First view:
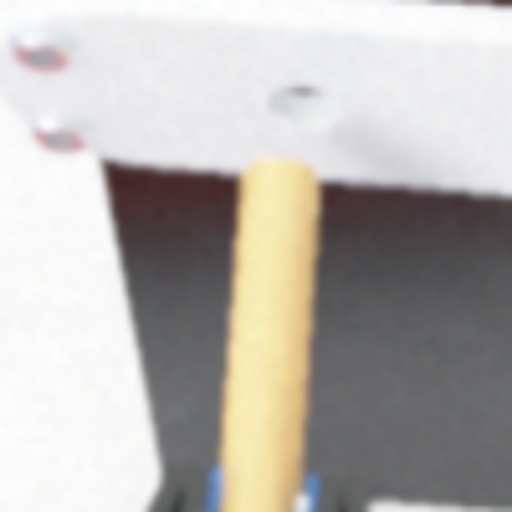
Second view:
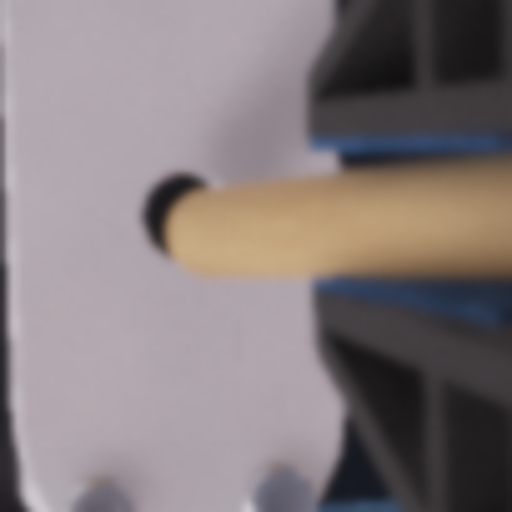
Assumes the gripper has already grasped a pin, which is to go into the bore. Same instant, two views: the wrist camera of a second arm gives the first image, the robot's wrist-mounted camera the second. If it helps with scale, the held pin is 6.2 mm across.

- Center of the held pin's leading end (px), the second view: (209, 233)
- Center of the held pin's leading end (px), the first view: (281, 173)
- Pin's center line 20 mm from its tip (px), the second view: (314, 226)
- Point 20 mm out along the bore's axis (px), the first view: (271, 315)
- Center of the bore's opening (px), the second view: (187, 215)
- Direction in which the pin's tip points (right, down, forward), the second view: [-0.35, 0.04, 0.94]
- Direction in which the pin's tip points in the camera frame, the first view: [0.02, -0.89, 0.45]
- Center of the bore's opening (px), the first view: (302, 108)
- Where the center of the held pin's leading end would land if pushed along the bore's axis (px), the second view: (189, 229)
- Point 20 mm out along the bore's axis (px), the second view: (255, 228)
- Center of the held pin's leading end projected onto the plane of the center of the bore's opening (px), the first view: (291, 108)

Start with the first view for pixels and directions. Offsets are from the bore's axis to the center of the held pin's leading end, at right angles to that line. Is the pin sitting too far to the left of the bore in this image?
Yes

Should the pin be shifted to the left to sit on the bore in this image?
No

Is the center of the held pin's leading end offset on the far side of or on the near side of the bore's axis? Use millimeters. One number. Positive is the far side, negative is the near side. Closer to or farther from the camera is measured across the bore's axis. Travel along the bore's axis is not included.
0.3

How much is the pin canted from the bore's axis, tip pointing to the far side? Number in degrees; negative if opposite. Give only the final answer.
-5.0

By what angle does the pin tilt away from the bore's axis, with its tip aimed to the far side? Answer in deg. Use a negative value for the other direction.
-5.0
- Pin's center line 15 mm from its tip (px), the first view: (270, 339)

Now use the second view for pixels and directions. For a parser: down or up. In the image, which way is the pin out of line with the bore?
down

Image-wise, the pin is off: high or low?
Low
